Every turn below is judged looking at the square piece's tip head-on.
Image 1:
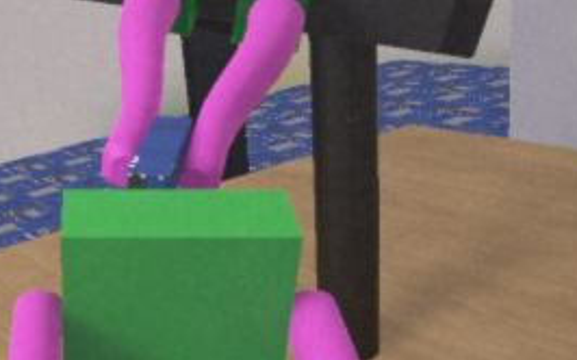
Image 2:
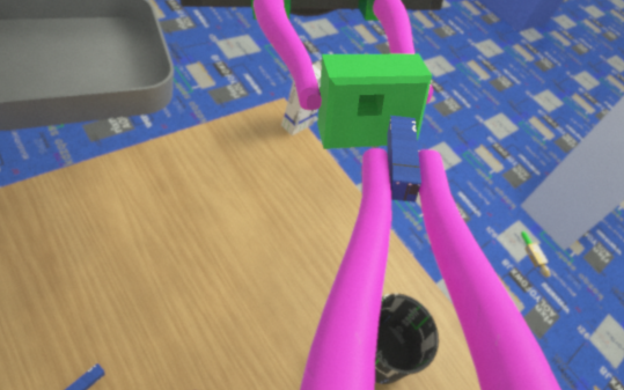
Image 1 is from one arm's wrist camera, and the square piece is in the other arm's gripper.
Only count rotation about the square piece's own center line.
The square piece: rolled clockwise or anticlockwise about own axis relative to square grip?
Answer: Anticlockwise
